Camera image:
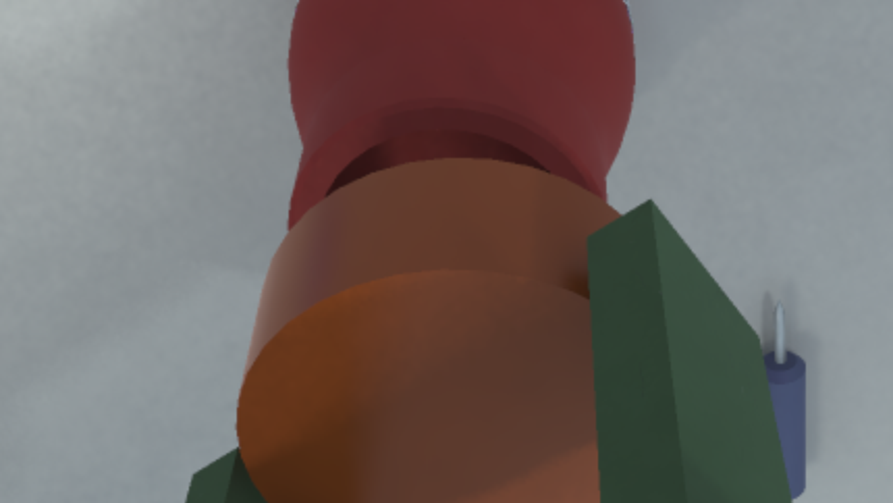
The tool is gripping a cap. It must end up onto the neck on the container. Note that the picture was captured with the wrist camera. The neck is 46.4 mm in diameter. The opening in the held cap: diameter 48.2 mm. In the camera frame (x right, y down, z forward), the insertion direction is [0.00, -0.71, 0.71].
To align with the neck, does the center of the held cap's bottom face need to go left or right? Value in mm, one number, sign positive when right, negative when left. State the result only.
-3.4

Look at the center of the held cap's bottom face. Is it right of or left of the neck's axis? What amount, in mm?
3.4 mm right

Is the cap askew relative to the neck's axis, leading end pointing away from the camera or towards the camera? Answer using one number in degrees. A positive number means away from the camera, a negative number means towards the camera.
-2

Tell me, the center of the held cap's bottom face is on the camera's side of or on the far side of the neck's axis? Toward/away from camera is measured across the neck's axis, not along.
Camera's side
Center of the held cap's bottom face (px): [468, 332]
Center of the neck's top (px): [449, 247]
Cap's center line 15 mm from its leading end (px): [465, 414]
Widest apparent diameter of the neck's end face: 310 px
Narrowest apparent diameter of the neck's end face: 255 px
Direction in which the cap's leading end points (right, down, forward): [-0.01, -0.73, 0.68]
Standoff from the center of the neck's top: 22.4 mm
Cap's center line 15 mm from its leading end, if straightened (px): [463, 411]
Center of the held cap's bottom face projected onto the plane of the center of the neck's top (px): [473, 232]
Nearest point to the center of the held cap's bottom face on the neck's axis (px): [441, 347]
